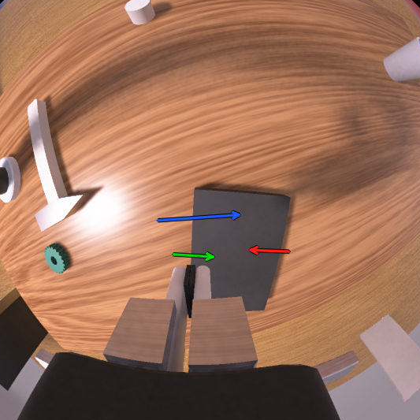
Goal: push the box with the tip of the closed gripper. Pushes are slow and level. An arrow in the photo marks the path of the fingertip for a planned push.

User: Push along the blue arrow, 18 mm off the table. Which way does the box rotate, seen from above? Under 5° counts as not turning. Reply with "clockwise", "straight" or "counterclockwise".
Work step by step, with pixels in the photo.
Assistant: The push goes from (158, 220) to (239, 214).
In the photo, it goes mostly right.
The center of mass is at (235, 257).
The push's line passes above the center of mass.
Pushing right, above the center of mass, turns it clockwise.
Answer: clockwise
